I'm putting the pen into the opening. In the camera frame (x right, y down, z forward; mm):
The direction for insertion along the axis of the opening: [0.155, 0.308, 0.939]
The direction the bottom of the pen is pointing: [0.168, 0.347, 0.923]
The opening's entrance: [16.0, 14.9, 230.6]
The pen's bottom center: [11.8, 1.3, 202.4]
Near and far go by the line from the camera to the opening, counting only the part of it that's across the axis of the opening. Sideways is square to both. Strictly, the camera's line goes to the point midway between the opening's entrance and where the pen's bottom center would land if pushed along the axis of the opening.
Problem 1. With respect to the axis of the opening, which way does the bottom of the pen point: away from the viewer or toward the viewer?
toward

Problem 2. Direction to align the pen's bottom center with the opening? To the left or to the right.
left

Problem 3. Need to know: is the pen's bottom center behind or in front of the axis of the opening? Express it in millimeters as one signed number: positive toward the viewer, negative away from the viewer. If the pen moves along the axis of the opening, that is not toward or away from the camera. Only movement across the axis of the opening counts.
-3.8
